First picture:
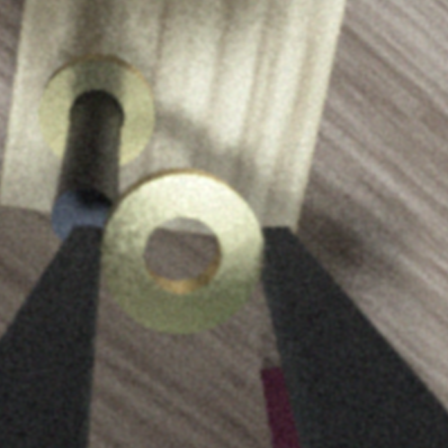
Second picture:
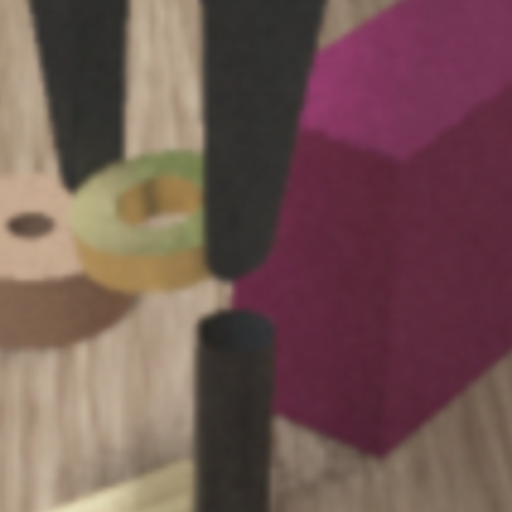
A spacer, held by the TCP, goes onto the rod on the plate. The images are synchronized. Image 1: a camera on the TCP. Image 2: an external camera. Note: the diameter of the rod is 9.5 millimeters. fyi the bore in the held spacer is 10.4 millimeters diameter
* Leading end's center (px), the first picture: (178, 244)
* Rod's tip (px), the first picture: (84, 218)
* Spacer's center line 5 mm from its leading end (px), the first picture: (182, 254)
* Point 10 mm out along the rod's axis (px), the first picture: (80, 249)
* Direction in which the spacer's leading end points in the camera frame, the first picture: [-0.06, -0.09, 0.99]
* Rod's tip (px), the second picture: (235, 330)
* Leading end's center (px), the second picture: (165, 239)
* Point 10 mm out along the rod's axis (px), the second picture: (237, 256)
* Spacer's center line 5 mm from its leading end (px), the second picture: (159, 205)
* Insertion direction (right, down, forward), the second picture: [-0.03, 0.87, 0.49]
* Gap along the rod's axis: 5.9 mm
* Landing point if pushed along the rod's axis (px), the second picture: (165, 281)
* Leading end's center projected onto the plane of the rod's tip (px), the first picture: (177, 226)
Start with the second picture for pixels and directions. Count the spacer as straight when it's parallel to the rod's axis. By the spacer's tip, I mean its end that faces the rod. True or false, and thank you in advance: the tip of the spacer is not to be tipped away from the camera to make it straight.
True
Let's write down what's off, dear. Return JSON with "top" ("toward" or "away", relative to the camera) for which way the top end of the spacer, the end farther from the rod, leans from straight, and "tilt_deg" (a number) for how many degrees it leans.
{"top": "toward", "tilt_deg": 5}
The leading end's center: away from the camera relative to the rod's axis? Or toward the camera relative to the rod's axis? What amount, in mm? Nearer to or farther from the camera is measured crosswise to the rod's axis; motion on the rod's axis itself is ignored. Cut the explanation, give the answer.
Away, 10.3 mm
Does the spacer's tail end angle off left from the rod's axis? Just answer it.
Yes
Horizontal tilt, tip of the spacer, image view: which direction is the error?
Right
